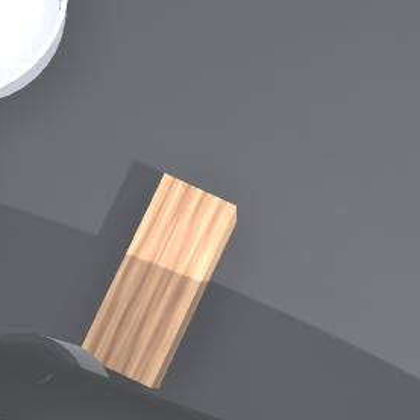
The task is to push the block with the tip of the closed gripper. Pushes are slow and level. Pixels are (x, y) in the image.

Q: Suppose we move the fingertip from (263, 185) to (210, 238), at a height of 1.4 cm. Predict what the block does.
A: It slides along with almost no turn.
